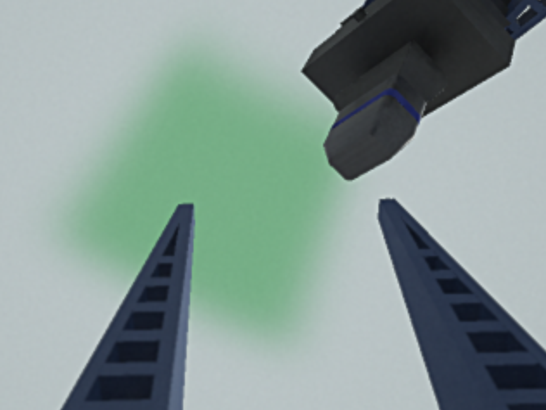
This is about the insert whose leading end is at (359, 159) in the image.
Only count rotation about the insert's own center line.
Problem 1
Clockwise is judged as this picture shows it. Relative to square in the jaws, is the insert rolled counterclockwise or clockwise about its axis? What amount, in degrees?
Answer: Clockwise, 11°
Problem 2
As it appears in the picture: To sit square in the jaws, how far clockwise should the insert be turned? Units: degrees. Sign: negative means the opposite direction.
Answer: -11
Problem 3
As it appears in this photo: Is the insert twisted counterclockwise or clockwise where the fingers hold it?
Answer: Clockwise
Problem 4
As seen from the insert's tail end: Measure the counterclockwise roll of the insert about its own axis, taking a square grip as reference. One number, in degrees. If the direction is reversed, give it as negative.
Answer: 11
